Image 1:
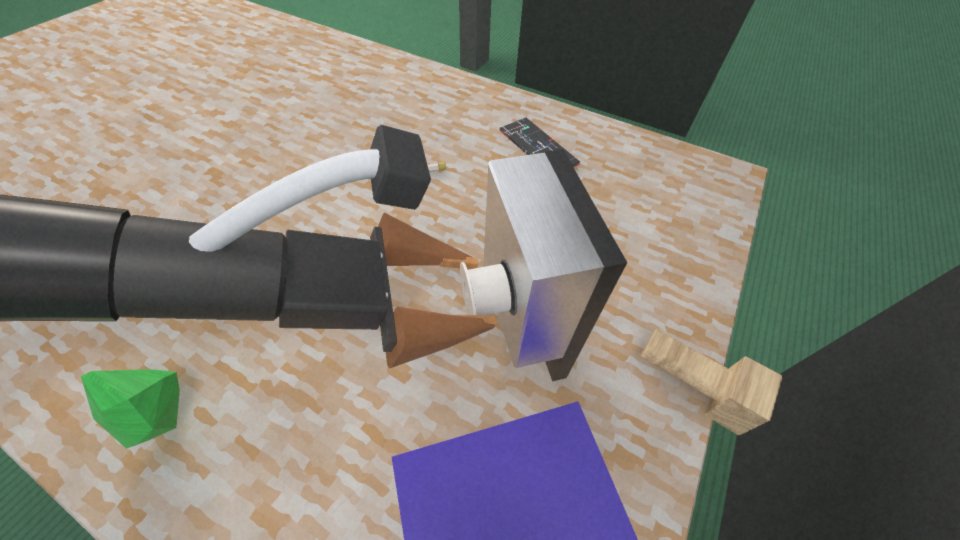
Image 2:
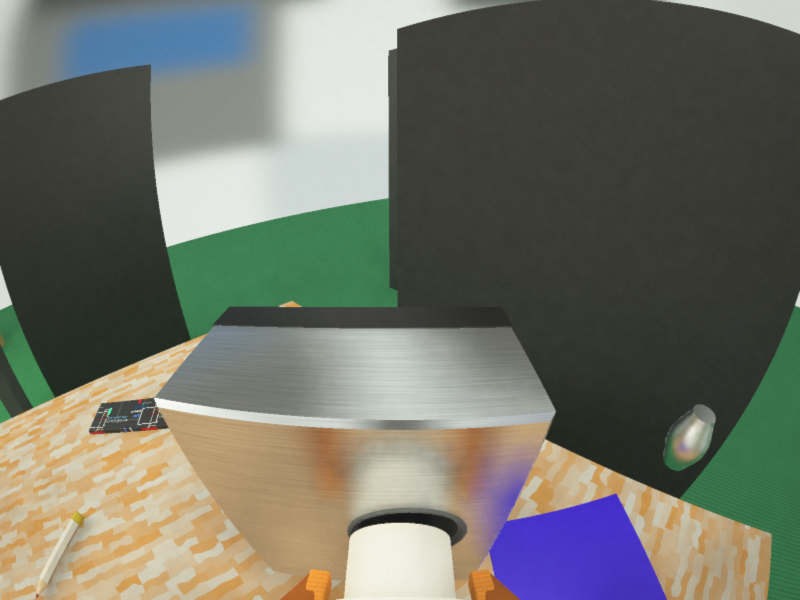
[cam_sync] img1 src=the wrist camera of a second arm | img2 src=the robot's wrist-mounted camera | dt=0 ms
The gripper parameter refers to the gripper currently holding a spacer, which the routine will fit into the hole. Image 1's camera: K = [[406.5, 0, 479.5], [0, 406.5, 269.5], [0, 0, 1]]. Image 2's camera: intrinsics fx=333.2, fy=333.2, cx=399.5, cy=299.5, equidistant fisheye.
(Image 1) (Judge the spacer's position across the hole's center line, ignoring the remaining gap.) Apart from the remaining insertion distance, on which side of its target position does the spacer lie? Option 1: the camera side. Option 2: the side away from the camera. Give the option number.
2
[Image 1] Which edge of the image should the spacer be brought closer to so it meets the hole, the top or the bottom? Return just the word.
bottom
